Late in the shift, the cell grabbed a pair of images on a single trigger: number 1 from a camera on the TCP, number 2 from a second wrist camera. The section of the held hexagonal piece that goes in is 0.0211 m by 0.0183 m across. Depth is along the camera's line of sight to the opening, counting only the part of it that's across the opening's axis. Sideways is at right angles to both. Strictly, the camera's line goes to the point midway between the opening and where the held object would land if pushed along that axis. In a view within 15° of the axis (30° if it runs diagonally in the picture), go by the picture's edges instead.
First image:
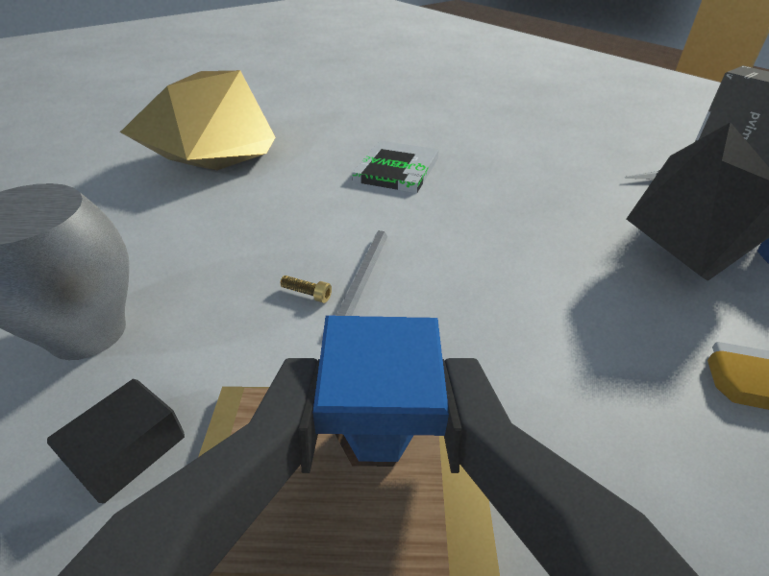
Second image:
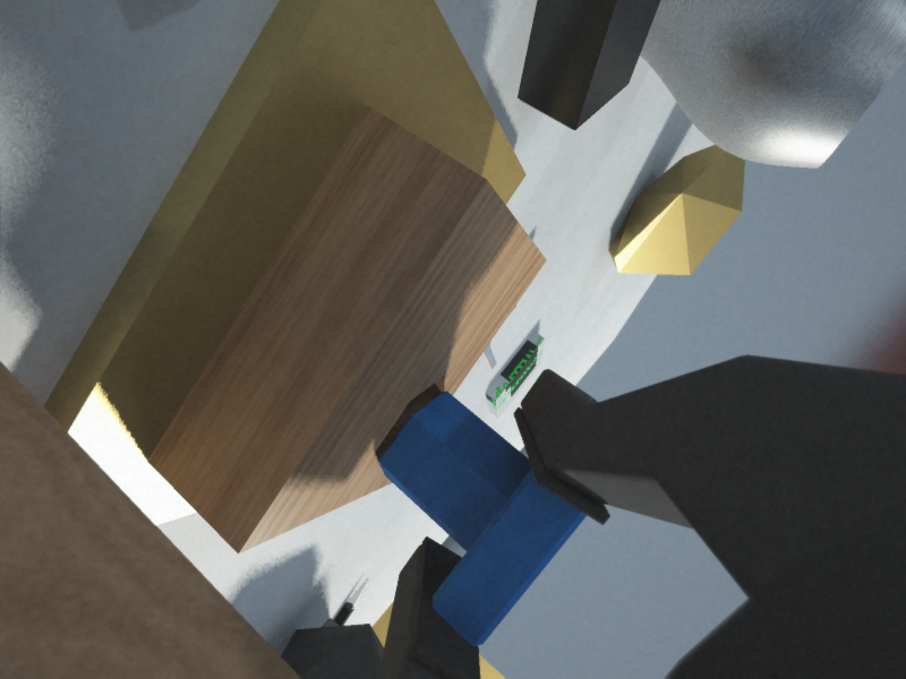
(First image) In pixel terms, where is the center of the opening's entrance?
[373, 434]
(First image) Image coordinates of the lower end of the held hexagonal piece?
[378, 432]
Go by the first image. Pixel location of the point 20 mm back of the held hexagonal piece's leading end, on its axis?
[380, 390]
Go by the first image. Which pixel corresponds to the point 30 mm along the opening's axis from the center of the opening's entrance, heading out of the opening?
[372, 366]
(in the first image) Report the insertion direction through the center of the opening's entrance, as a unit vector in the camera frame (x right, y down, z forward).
[0.00, 0.76, 0.65]
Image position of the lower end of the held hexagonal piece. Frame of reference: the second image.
[413, 432]
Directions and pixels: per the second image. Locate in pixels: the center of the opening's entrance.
[412, 422]
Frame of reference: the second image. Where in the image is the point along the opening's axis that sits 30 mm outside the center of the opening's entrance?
[538, 524]
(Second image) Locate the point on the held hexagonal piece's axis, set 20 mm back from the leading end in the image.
[493, 502]
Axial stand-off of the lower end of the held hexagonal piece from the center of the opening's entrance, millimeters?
1 mm
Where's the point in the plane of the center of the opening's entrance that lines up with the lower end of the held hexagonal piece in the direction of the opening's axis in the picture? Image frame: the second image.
[408, 428]
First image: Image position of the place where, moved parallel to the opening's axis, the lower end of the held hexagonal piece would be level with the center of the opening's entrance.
[378, 435]
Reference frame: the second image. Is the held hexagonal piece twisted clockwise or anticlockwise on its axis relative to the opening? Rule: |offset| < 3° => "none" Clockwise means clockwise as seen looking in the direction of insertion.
none
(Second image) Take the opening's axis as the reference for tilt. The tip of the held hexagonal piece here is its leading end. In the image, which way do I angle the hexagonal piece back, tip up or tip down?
Tip down
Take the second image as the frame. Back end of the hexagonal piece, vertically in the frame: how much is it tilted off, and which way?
2°, down
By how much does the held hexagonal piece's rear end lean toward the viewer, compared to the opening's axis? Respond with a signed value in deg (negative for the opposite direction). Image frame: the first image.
1
